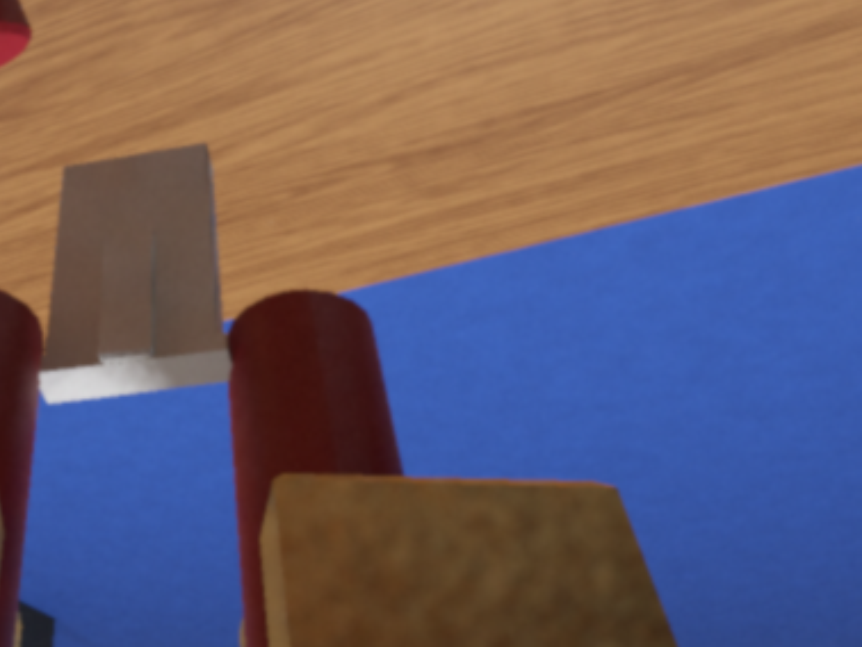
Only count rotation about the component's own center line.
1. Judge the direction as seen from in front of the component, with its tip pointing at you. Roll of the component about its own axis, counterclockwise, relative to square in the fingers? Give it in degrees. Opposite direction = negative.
-13.9

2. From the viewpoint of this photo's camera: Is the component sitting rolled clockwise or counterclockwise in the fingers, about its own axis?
Counterclockwise
